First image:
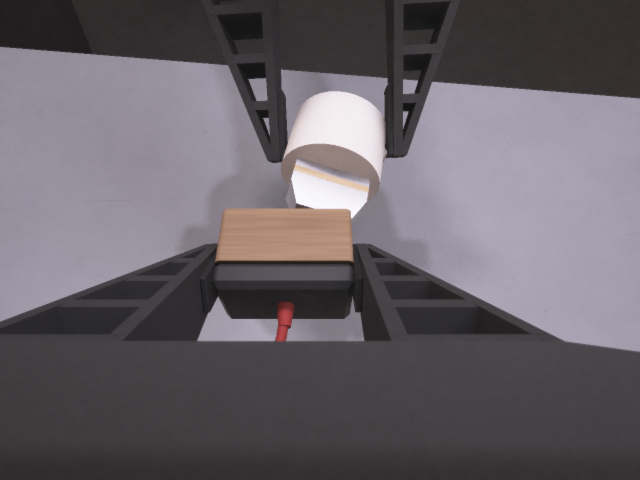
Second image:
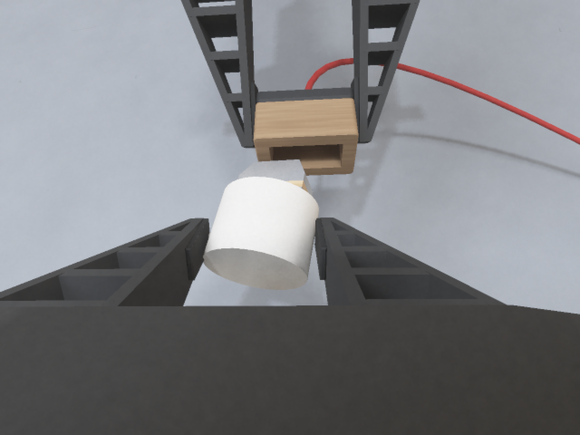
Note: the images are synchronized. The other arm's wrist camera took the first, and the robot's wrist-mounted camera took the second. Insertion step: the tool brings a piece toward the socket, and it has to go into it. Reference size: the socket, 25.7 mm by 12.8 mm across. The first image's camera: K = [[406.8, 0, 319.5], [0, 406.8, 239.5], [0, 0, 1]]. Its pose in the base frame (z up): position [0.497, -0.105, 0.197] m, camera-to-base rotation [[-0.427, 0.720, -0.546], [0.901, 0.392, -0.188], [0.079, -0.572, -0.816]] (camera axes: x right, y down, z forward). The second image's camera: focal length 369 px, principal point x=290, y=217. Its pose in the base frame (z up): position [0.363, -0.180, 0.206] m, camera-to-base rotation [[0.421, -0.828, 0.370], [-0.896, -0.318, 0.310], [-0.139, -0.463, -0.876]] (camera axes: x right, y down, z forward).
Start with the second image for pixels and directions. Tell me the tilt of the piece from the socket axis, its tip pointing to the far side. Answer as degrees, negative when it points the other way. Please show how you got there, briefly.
Tip at x=279, y=167
30 mm back along its center line: x=261, y=242
If it were straight, that would be at x=278, y=243
The difference has a component of 0.2 px to the far side
At about 1.42 px/mm, that's 0.2 / 1.42 = 0.1 mm
Its rear end leans asin(0.1 / 30) = 0° that way
Answer: 0

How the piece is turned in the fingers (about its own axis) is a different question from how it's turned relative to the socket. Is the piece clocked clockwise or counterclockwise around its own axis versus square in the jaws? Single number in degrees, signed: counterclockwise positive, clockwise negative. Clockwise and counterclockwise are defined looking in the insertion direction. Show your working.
Across its tip, its midline runs from x=258, y=168 to x=302, y=166
Square in the fingers, that would run from x=256, y=164 to x=303, y=171
So it's rolled about 17° counterclockwise
Answer: 17

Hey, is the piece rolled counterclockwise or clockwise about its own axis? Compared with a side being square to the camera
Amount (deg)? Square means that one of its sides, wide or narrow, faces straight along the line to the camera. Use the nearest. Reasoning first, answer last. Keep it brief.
Across its tip, its midline runs from x=258, y=168 to x=302, y=166
Square to the camera, that would run from x=256, y=161 to x=302, y=173
So it's rolled about 27° counterclockwise
Answer: counterclockwise, 27°

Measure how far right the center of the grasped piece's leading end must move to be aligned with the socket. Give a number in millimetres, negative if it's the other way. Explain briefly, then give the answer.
Tip at x=279, y=167, socket at x=306, y=157
Gap along the axis ≈ 4.4 mm
Pushed straight in, it lands at x=280, y=158
Its miss has a component of 26.2 px left
Scale that way ≈ 2.78 px/mm
Offset = 26.2 / 2.78 = 9.4 mm
Answer: 9.4

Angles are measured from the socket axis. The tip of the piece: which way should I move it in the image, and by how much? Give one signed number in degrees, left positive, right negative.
10°

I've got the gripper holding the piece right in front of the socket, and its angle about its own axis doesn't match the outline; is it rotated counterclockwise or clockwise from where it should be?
It's rotated 14° counterclockwise from where it should be.

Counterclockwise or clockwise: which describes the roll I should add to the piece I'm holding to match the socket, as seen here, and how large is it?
Clockwise, 14°.
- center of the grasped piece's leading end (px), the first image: x=321, y=218
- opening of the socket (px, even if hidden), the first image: x=289, y=230
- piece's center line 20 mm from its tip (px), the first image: x=331, y=169
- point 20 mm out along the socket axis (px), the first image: x=291, y=179
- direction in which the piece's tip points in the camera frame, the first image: [-0.18, 0.83, -0.53]
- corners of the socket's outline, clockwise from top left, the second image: x=268, y=147, x=343, y=144, x=341, y=167, x=272, y=169
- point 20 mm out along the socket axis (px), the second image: x=307, y=204
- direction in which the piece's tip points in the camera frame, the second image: [0.18, -0.85, 0.49]
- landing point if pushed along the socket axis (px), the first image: x=321, y=230
